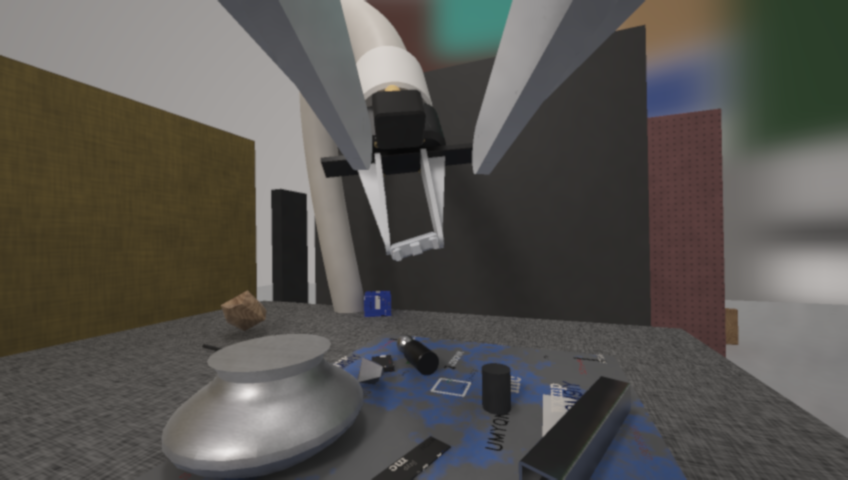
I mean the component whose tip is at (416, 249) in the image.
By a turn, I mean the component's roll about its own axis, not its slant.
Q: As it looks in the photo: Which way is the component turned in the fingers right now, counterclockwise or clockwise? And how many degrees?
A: 11 deg counterclockwise

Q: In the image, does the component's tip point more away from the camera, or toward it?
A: Toward

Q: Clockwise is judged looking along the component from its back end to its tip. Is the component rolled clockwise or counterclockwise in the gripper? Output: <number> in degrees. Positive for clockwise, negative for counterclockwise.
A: 11
